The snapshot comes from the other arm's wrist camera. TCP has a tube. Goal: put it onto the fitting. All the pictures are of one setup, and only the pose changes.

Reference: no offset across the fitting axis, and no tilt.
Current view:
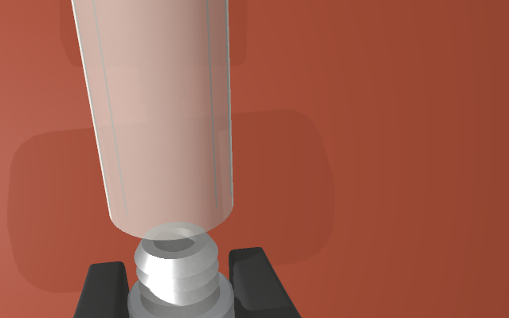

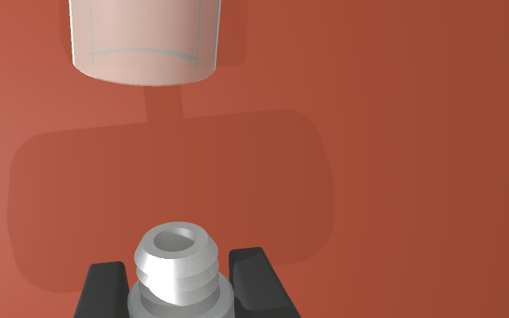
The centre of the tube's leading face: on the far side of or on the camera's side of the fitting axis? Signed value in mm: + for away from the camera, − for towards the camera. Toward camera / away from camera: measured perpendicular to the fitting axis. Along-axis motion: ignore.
2.4

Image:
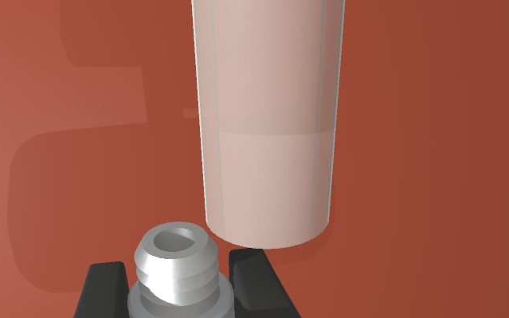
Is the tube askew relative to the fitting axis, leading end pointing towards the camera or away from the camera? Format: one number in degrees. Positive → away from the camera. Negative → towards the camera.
-2.3
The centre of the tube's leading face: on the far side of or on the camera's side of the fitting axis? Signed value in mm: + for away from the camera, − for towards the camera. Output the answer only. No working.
0.5

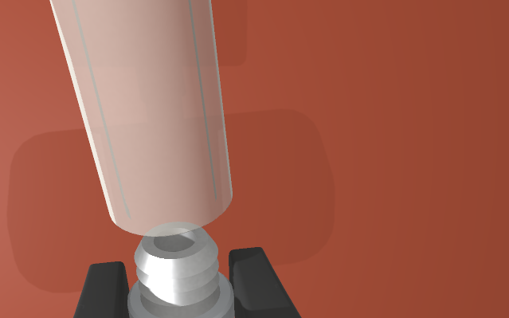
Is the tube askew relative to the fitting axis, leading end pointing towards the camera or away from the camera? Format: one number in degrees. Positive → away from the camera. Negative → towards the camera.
1.8
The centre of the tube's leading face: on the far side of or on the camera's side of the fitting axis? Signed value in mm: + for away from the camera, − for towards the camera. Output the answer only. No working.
0.1
